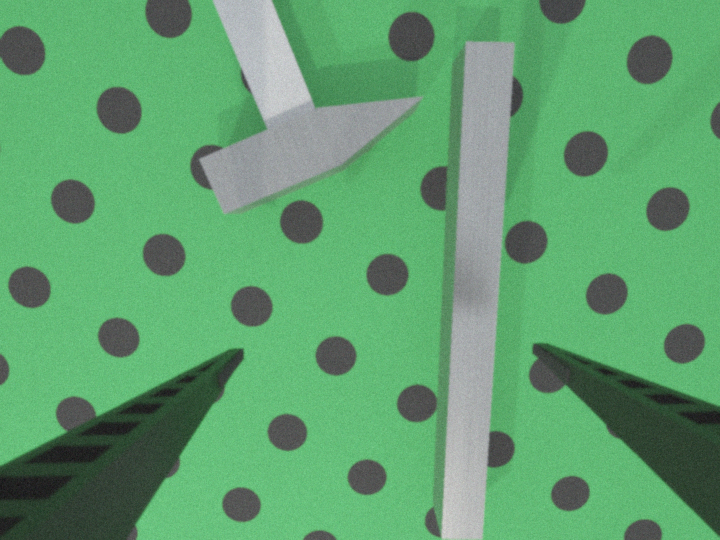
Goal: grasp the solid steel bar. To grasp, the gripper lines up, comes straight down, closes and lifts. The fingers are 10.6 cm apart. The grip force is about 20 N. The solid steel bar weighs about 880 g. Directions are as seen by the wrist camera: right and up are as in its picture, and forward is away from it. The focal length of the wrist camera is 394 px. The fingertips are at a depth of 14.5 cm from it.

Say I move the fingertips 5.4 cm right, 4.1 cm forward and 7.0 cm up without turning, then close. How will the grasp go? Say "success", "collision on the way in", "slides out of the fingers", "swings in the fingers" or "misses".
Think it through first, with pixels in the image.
Open fingertips: [383, 186] and [607, 183]
Their height above the table: 0.8 cm
Way in: clear.
The fingers overlap it by 1.7 cm from their tips.
Width at the pads: 1.9 cm
Once gripped, the pads press on it about 5° from head-on.
Weight: about 880 g
Center of mass: [467, 306], 5.8 cm horizontally from the middle of where it's gripped
That's more twist than the pads can resist.
Answer: swings in the fingers
